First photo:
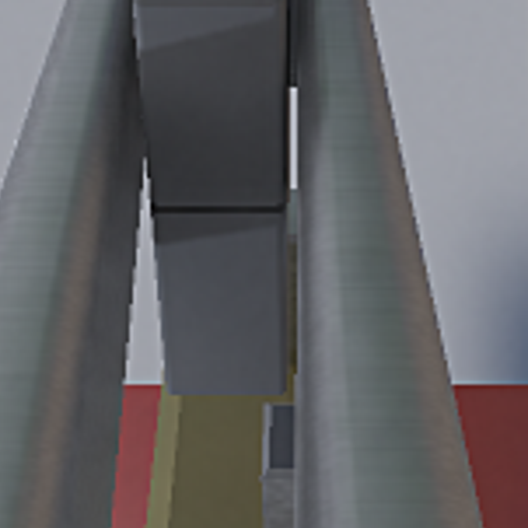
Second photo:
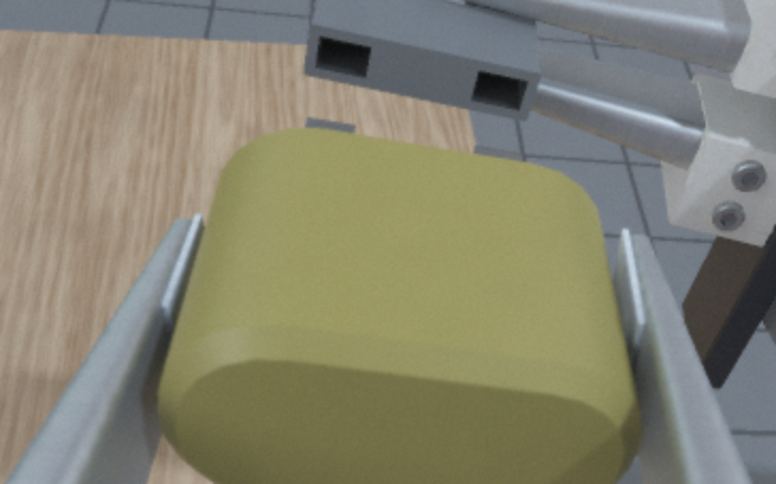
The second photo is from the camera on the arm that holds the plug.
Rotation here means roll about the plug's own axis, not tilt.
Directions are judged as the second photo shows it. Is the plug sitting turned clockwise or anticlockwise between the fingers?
clockwise
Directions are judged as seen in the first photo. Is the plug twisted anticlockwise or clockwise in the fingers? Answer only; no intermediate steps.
anticlockwise
